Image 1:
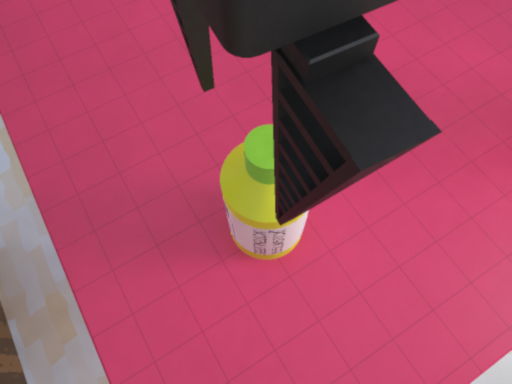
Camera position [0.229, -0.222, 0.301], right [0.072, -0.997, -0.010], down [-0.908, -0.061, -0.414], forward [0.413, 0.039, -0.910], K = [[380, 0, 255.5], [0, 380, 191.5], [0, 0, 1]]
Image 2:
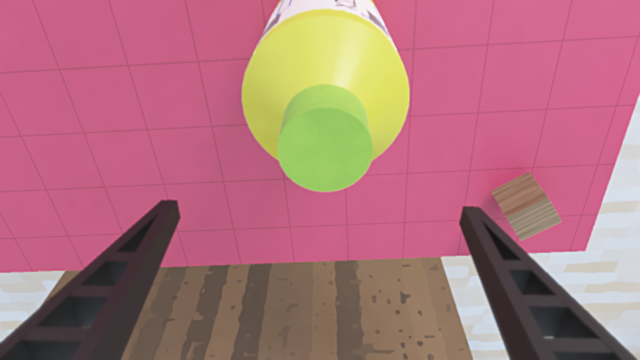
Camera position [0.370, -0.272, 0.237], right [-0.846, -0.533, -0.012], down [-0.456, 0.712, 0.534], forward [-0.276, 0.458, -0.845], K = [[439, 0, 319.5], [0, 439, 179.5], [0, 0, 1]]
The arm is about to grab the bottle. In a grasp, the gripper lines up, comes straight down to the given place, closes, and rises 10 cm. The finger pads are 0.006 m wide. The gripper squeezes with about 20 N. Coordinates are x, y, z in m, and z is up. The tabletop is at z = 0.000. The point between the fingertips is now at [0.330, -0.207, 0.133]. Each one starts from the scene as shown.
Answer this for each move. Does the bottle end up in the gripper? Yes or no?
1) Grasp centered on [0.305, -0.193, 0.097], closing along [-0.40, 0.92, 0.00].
No
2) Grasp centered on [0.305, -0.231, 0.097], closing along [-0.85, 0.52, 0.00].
No
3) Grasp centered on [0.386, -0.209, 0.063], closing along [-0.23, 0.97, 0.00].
No
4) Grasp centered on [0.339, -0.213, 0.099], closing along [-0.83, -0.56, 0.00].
Yes
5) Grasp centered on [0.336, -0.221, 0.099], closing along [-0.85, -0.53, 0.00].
Yes
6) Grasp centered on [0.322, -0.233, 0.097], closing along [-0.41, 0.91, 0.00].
No
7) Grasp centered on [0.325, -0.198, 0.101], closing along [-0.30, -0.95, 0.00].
No
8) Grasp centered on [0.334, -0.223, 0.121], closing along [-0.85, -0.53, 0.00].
Yes
